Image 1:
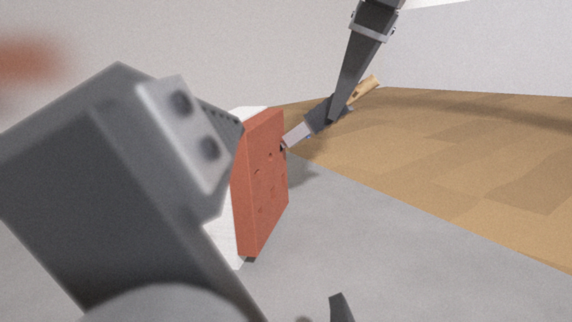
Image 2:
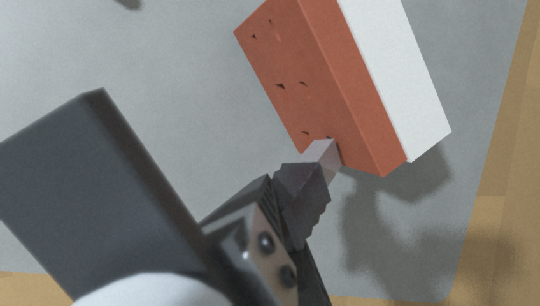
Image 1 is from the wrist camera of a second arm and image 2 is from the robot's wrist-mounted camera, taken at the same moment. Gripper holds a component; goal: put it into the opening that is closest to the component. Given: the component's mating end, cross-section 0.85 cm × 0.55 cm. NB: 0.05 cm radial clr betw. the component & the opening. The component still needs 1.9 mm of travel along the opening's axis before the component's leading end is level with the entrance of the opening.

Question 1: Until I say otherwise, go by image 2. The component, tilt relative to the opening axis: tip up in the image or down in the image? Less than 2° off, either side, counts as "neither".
Up

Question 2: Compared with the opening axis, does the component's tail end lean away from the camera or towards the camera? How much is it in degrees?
33° towards
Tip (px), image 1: (283, 145)
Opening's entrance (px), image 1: (281, 147)
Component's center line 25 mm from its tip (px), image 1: (306, 128)
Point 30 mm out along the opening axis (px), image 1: (316, 148)
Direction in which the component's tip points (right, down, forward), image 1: [-0.76, 0.51, 0.41]
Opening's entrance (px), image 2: (332, 144)
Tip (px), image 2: (332, 146)
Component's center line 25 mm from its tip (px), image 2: (312, 173)
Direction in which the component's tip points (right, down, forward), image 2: [0.48, -0.49, 0.73]
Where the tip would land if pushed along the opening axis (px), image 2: (335, 144)
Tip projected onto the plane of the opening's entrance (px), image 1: (281, 145)

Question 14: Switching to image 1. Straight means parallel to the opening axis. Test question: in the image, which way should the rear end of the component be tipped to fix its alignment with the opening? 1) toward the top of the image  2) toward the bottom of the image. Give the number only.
2

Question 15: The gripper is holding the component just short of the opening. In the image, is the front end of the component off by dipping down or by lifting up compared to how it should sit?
down
